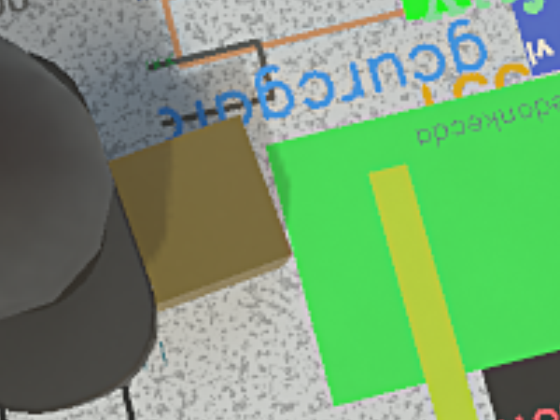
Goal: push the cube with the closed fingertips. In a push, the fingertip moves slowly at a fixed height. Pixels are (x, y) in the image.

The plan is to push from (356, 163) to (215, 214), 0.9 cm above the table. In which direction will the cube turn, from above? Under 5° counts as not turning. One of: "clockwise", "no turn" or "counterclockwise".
no turn

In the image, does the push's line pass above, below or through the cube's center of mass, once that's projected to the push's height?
Through it

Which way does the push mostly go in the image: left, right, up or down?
left
